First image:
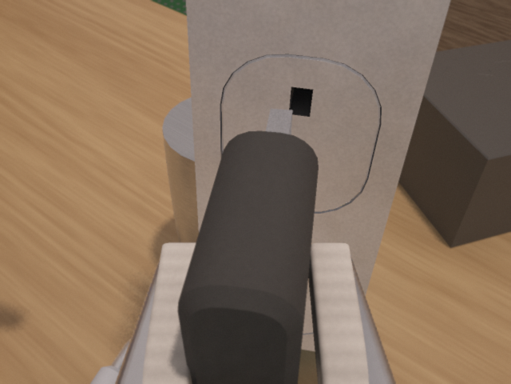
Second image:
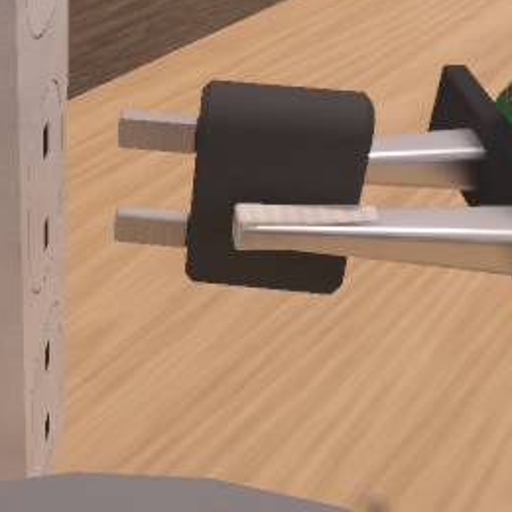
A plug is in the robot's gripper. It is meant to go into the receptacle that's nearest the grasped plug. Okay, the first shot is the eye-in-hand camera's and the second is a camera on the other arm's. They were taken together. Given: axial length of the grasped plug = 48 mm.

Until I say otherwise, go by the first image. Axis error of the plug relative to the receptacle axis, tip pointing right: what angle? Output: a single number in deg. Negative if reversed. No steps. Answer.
-1.3
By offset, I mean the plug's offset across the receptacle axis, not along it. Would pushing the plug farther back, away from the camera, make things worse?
No
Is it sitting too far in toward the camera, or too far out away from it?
Too far in toward the camera
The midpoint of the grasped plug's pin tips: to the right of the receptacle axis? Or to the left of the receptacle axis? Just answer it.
Left
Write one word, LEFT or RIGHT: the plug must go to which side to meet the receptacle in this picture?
RIGHT
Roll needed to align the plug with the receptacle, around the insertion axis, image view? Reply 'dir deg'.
cw 2.0
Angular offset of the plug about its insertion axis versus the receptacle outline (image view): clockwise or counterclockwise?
counterclockwise
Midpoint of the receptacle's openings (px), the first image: [296, 143]
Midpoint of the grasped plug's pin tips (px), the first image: [279, 167]
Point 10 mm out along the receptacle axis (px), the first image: [291, 171]
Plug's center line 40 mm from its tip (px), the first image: [249, 342]
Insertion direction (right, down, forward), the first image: [0.17, -0.67, 0.72]
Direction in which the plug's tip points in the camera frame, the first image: [0.14, -0.68, 0.72]
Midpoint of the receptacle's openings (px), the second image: [46, 188]
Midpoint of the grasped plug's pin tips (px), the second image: [117, 177]
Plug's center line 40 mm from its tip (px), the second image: [314, 195]
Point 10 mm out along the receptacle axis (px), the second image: [93, 193]
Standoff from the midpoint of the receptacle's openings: 15.2 mm
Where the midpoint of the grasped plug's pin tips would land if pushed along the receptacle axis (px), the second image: [44, 170]
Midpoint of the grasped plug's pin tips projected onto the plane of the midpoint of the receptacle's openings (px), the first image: [288, 122]
